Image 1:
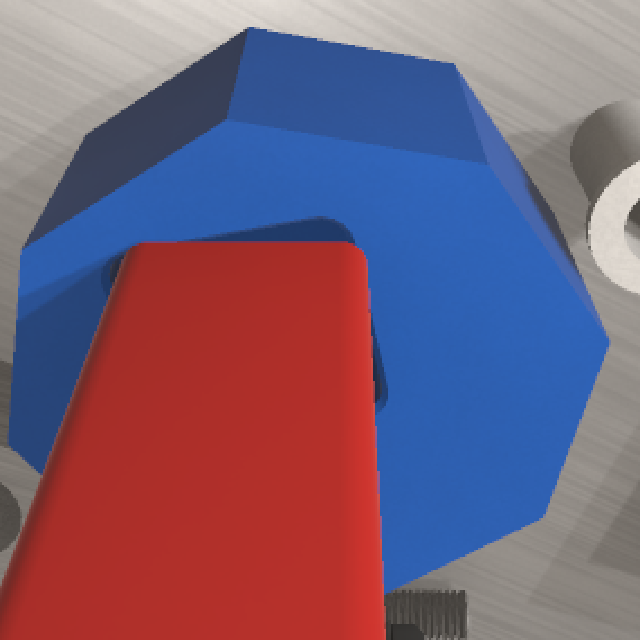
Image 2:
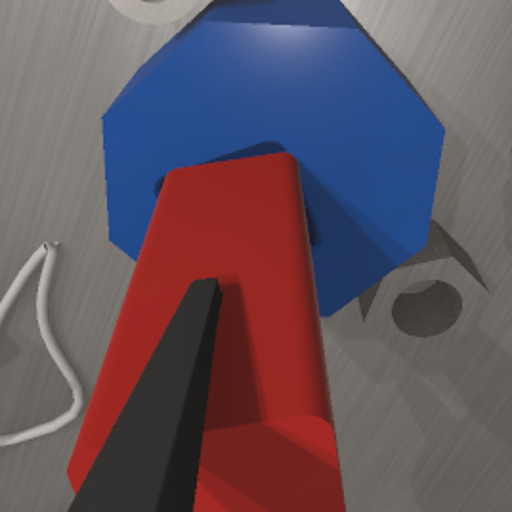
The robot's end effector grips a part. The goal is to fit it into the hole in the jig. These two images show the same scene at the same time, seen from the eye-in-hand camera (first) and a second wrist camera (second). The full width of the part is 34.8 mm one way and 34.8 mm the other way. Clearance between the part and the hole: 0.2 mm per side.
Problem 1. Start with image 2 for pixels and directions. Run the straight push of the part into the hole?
No. Roll the part 11 degrees counterclockwise, as seen from its tail end. Then slide it straight in.
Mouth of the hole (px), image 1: (249, 339)
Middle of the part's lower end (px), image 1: (249, 341)
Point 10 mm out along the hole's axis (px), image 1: (243, 385)
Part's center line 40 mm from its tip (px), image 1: (215, 586)
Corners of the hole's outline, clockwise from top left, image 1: (100, 261), (341, 217), (386, 410), (167, 447)
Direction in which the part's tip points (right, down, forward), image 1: [0.00, -0.40, 0.91]
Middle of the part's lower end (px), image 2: (240, 217)
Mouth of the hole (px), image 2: (240, 216)
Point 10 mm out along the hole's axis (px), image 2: (238, 239)
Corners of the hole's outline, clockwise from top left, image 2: (152, 182), (280, 140), (322, 247), (204, 285)
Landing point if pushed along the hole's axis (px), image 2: (240, 216)
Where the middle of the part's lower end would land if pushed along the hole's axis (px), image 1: (249, 339)
